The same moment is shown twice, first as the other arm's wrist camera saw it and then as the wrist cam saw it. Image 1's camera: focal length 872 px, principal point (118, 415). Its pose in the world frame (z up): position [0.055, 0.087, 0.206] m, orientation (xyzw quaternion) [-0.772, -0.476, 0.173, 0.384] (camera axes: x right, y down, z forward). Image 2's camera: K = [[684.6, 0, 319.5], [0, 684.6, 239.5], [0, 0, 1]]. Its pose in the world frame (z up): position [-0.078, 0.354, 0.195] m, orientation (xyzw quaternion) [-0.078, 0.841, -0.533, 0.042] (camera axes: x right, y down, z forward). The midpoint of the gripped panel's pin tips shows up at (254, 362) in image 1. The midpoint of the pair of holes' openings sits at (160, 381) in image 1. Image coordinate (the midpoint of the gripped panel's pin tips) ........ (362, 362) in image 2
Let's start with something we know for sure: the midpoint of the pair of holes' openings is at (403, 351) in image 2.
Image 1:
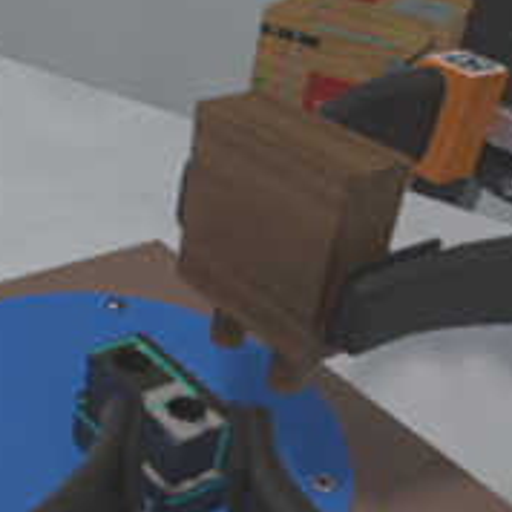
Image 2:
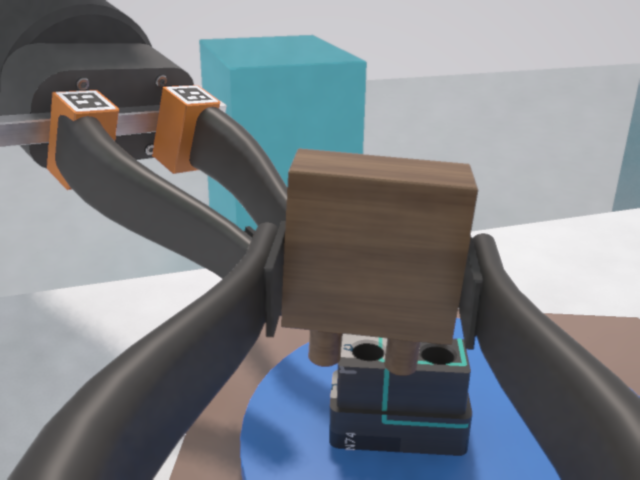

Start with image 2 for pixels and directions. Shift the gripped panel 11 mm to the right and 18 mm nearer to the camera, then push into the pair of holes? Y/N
No. That move goes the wrong way. Swing the gripped panel's rear end 3 degrees to the left, pivoting on its lower end. Move the gripped panel 11 mm to the right and 18 mm further from the camera. Then push it straight in.
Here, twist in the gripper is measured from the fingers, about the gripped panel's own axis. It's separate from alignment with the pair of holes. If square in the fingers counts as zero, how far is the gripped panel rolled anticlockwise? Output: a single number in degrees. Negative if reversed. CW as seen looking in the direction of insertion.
0
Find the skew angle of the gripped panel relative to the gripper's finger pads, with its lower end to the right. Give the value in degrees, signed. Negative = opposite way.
-3
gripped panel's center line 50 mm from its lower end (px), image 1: (294, 152)
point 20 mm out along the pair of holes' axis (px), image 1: (171, 310)
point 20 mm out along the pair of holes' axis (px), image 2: (407, 292)
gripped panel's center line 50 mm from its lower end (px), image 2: (381, 186)
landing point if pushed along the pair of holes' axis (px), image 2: (361, 386)
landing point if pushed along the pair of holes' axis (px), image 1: (248, 388)
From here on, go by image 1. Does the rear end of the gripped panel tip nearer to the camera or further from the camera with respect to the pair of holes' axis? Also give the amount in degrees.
further, 2 degrees
